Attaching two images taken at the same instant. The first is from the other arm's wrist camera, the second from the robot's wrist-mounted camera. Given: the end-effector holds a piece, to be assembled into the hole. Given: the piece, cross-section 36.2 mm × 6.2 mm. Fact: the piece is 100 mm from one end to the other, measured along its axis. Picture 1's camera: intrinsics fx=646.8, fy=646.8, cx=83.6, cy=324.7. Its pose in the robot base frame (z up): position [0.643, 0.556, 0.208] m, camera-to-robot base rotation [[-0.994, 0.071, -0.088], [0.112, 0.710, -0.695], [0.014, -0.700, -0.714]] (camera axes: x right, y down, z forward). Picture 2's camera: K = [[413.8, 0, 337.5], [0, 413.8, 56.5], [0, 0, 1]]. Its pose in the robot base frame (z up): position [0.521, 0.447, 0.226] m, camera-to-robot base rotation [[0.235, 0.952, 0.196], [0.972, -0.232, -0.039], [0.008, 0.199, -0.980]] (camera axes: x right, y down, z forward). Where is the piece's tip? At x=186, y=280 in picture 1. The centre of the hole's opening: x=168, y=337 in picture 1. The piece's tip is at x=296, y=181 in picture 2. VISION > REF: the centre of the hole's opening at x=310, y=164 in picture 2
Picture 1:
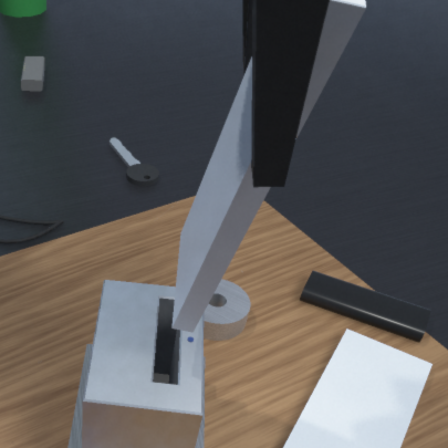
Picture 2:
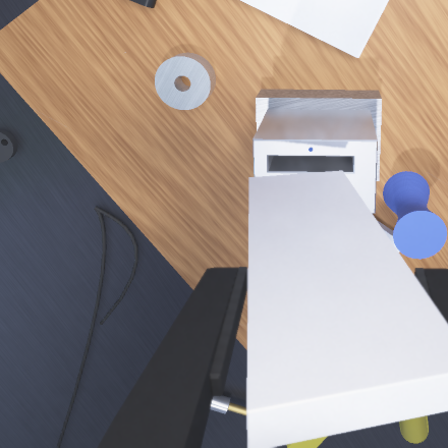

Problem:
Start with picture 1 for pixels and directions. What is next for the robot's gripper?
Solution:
Tilt the piece's tail end 9.3 deg left and 10.9 deg away from the camera, pivoting on its tip. Shift the piece 2.7 mm left and 4.4 mm toward the camera. Then push it straight in.
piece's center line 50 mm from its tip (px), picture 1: x=242, y=158
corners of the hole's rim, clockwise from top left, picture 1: x=159, y=296, x=181, y=299, x=178, y=383, x=152, y=380
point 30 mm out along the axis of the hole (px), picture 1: x=179, y=265
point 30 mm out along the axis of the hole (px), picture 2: x=306, y=201
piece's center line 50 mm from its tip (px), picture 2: x=317, y=245
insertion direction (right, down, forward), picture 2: [-0.01, -0.20, 0.98]
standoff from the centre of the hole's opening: 20.9 mm
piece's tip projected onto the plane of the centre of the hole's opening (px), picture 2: x=301, y=157
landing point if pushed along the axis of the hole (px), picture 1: x=178, y=329
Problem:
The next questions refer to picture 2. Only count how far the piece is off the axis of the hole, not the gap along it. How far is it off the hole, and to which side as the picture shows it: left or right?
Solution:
4.6 mm to the left
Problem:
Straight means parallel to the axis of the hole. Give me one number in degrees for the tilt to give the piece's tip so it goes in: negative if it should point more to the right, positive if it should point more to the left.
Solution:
-10.0°
